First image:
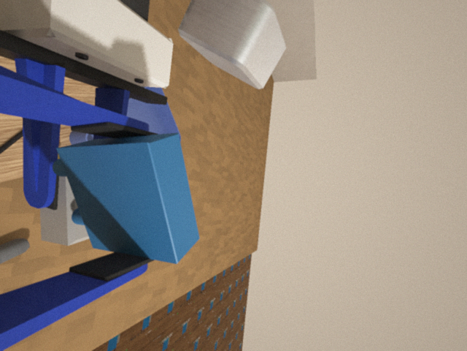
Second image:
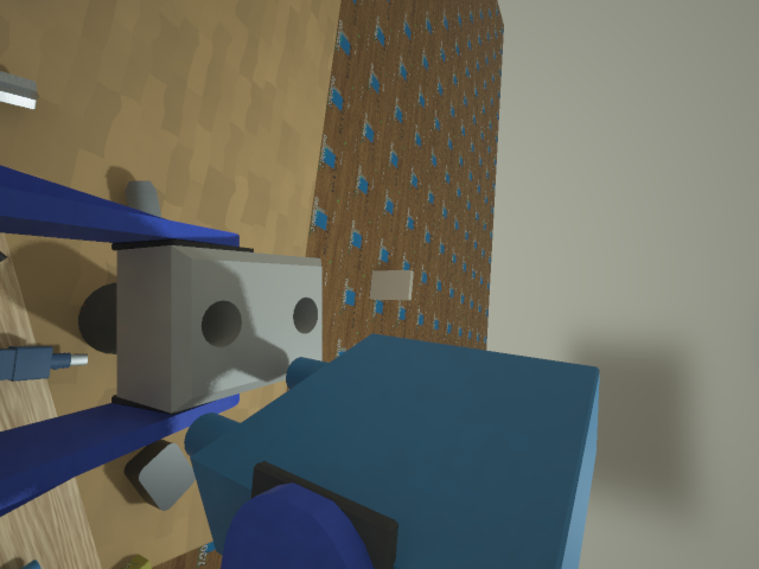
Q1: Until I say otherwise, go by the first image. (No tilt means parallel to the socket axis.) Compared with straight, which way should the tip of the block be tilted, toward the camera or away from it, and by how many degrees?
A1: Toward the camera, 3°
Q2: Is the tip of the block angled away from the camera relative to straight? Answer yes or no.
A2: yes
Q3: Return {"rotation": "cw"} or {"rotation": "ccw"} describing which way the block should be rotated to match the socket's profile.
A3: {"rotation": "cw"}
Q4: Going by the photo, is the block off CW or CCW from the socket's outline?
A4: It's off 16° CCW.
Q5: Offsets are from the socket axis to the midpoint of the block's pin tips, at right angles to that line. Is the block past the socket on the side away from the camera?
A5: No
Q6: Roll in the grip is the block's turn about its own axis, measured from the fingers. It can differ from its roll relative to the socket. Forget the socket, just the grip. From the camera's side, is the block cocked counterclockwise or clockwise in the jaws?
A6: counterclockwise
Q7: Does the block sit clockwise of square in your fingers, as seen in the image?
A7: No
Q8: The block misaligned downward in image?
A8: No
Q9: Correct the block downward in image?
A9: Yes
